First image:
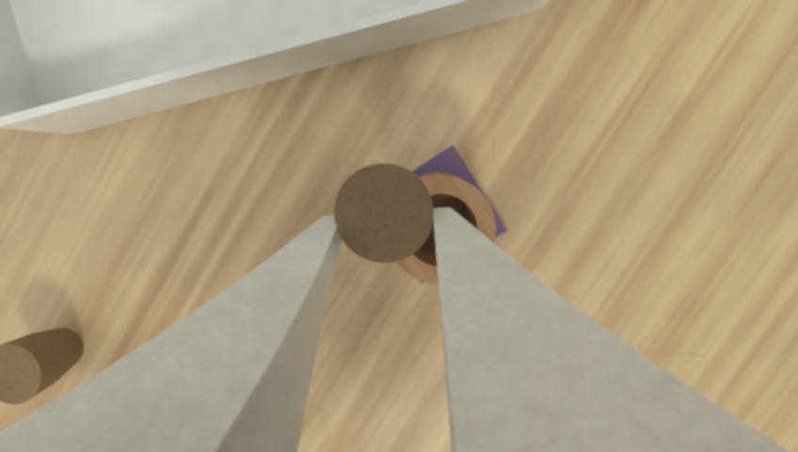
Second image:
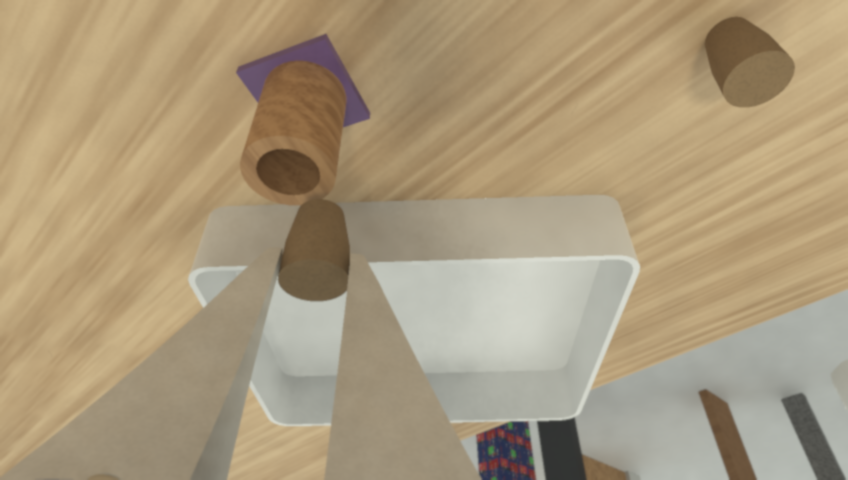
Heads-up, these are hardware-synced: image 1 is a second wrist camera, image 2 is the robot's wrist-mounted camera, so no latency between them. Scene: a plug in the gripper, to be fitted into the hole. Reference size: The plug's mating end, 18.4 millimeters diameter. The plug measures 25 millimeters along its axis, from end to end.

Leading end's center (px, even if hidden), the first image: (395, 203)
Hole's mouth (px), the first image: (440, 230)
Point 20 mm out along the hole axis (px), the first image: (443, 241)
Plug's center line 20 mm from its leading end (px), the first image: (386, 211)
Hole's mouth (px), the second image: (288, 172)
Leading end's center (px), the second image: (321, 215)
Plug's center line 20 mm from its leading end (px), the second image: (315, 267)
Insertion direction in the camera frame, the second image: [-0.01, -0.75, 0.66]
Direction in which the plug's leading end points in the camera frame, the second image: [-0.05, -0.75, 0.66]
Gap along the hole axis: 8.3 mm
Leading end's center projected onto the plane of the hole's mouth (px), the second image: (324, 195)
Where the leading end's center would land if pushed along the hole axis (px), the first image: (397, 200)
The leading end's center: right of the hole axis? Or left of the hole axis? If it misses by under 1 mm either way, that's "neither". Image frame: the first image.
Left
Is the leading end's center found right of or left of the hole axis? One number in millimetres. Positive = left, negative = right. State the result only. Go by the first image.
11.2
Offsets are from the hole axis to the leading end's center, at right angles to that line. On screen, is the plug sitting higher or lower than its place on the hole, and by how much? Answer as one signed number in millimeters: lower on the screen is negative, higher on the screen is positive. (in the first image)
+7.5 mm
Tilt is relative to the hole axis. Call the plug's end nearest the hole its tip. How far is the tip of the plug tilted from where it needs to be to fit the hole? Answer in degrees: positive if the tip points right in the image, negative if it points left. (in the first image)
+2°
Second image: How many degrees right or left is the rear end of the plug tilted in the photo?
2° right.
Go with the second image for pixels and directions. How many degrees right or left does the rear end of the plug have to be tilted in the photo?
2° left.
